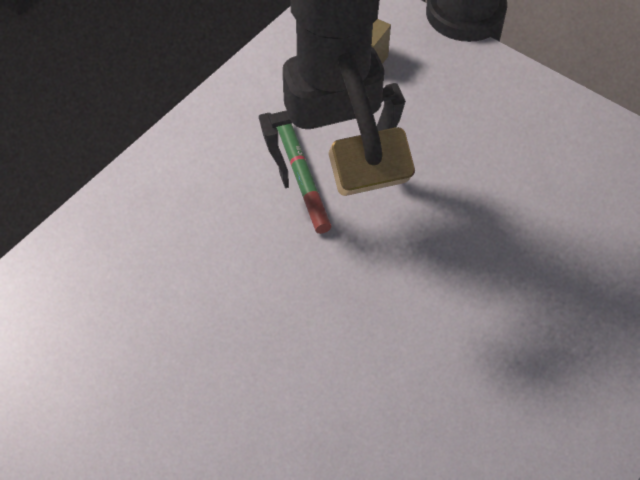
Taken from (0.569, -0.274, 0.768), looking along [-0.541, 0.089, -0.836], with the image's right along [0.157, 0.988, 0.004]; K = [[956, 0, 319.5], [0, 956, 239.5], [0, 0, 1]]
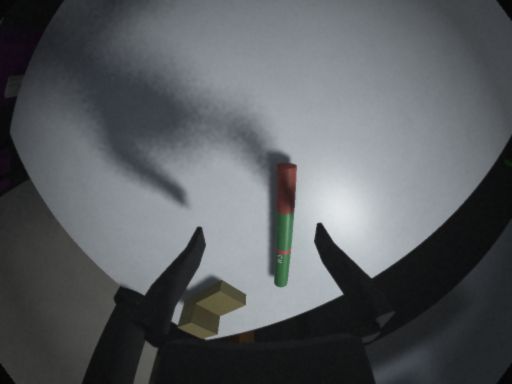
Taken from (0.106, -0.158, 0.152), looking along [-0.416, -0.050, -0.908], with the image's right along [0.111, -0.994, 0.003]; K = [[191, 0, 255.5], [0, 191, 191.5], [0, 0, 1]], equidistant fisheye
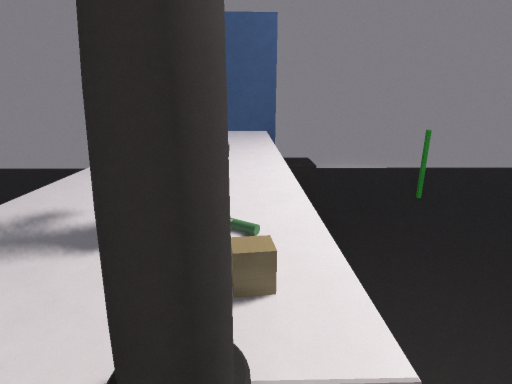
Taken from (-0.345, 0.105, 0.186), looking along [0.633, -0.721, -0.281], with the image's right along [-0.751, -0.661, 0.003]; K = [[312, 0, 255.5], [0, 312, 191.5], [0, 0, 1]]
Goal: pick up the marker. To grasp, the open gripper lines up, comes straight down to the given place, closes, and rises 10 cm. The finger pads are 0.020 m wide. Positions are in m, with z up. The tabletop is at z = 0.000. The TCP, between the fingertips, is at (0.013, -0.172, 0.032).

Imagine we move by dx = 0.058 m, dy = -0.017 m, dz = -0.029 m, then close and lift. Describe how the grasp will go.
It's held firmly, and lifts cleanly.
